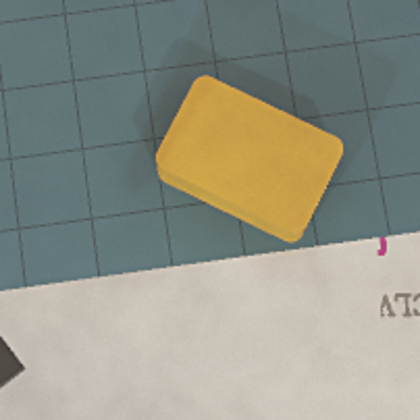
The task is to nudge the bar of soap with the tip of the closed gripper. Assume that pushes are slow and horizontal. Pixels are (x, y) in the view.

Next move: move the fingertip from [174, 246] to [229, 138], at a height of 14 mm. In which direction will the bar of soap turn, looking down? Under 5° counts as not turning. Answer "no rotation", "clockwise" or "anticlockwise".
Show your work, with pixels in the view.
In the view, it goes mostly up.
The center of mass is at [248, 159].
The push's line passes left of the center of mass.
Pushing up, left of the center of mass, turns it clockwise.
Answer: clockwise
